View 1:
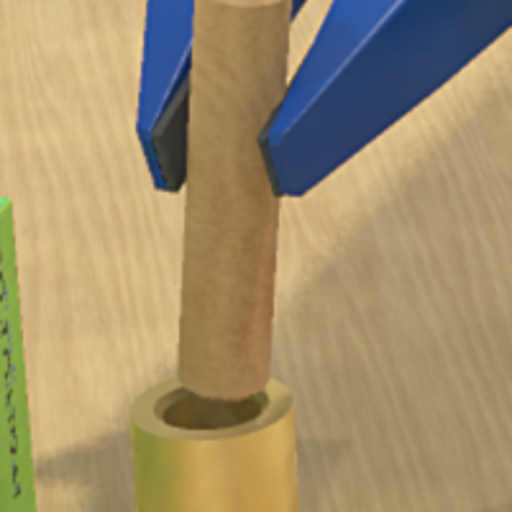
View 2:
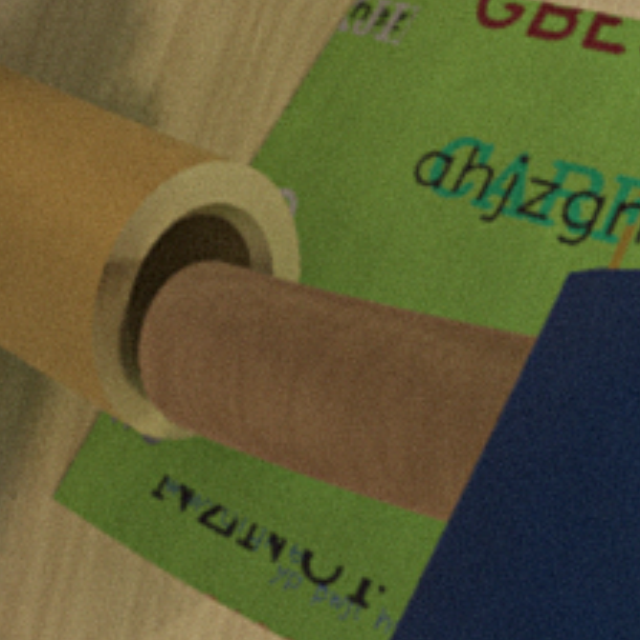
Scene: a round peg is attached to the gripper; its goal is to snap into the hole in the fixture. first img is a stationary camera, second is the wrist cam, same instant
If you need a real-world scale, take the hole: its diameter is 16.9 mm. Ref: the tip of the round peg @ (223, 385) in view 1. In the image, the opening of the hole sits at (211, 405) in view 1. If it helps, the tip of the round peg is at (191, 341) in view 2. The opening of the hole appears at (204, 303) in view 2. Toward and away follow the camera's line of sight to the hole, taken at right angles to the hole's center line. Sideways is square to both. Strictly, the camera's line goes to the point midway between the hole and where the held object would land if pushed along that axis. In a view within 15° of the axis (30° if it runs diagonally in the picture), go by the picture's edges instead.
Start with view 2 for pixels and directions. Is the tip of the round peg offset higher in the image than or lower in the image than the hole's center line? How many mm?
3.8 mm lower
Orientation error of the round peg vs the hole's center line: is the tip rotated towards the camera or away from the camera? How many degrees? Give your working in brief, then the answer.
Tip at (191, 341)
30 mm back along its center line: (460, 422)
If it were straight, that would be at (470, 461)
The difference has a component of 18.9 px towards the camera
At about 5.91 px/mm, that's 18.9 / 5.91 = 3.2 mm
Its back end leans asin(3.2 / 30) = 6° that way, so its tip points away from the camera
=> 6° away
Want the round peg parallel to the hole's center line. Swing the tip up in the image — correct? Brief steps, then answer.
Tip at (191, 341)
30 mm back along its center line: (460, 422)
If it were straight, that would be at (470, 461)
The difference has a component of 33.5 px up in the image
At about 12.27 px/mm, that's 33.5 / 12.27 = 2.7 mm
Its back end leans asin(2.7 / 30) = 5° that way, so its tip points down in the image
=> yes
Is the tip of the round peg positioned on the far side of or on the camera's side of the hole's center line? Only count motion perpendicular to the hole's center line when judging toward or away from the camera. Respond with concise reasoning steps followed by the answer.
View 2: tip at (191, 341), hole at (204, 303)
View 1: tip at (223, 385), hole at (211, 405)
Let g be the gap along the axis, d the offset away from view 2's camera, and s the offset downward in view 2
s ≈ 3.8 mm
In view 2 it looks 0.2 mm out along the axis: 0.77 g + 0.64 d - 0.01 s = 0.2
In view 1 it looks 2.2 mm across the axis (right is positive): -1.0 d + 0.09 s = 2.2
Solving: g = 1.9 mm, d = -1.9 mm
=> camera's side
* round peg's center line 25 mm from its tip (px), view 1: (229, 257)
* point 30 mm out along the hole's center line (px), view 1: (201, 243)
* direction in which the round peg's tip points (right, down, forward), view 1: [-0.10, 0.93, 0.36]
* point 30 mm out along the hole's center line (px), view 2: (475, 415)
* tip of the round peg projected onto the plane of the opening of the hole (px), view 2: (177, 333)
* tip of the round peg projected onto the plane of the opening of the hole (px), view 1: (223, 395)
